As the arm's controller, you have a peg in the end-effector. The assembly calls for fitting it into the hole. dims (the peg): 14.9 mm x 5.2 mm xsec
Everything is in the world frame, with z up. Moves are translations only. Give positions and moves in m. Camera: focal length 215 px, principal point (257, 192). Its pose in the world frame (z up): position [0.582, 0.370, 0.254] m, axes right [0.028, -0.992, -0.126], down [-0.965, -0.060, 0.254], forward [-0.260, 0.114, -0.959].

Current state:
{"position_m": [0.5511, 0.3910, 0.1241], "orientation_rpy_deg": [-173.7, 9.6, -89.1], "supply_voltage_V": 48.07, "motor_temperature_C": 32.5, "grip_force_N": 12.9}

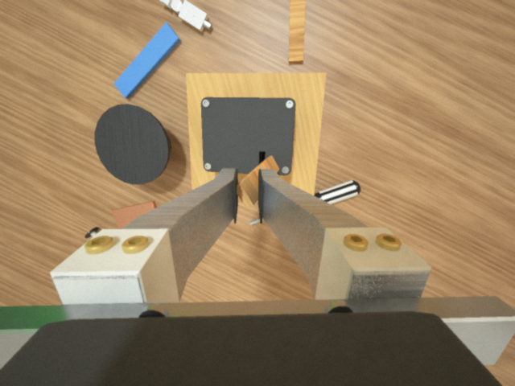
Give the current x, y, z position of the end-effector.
[0.5511, 0.3910, 0.1241]

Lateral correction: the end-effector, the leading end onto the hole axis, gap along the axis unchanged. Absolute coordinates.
[0.5540, 0.4017, 0.1241]

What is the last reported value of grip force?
12.9 N

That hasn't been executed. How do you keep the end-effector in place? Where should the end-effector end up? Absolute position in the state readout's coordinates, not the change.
[0.5511, 0.3910, 0.1241]
